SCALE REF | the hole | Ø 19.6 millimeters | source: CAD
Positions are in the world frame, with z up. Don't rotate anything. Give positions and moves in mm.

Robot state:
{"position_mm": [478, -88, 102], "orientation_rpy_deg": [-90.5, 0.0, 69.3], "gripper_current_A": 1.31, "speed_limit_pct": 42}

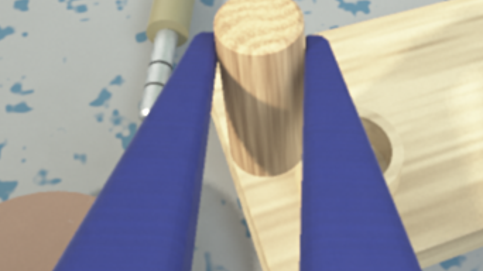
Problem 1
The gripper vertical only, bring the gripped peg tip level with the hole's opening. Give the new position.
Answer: [478, -88, 91]

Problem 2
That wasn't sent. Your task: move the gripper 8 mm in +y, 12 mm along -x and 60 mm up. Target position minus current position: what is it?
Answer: [-12, 8, 60]
